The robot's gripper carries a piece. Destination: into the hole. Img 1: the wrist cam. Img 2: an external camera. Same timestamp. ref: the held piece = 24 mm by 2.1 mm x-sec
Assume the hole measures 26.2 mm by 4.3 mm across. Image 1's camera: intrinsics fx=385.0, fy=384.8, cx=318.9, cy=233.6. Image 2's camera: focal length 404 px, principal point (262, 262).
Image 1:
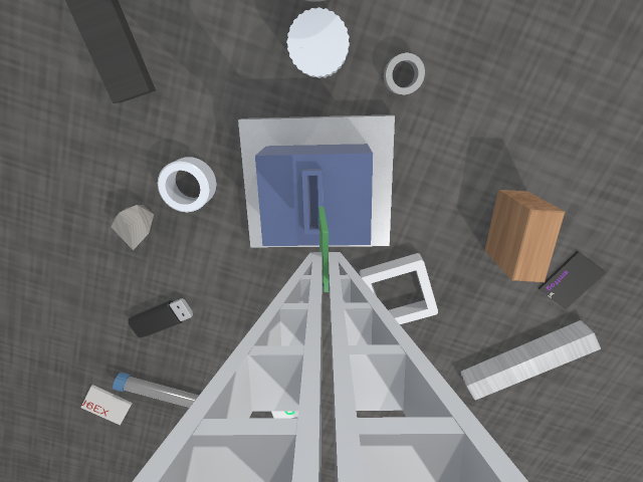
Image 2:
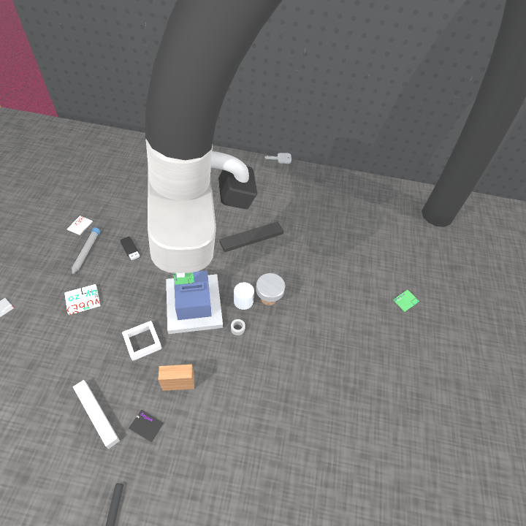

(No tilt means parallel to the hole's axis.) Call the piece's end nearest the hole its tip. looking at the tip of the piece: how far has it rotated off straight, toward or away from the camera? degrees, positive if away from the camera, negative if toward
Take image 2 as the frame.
+4.5°
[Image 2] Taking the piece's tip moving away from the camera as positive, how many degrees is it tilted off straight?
4.5°
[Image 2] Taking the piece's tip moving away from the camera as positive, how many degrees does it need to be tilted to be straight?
-4.5°
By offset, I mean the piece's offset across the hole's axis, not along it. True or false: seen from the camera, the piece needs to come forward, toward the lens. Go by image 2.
False
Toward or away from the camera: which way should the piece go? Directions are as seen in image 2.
Away from the camera
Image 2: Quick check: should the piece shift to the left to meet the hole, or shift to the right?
It should shift to the right.
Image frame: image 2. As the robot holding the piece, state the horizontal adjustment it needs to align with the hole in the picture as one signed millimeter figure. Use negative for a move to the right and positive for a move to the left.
-8.7 mm
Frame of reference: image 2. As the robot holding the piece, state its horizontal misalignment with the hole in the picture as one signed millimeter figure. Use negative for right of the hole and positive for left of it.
+8.7 mm
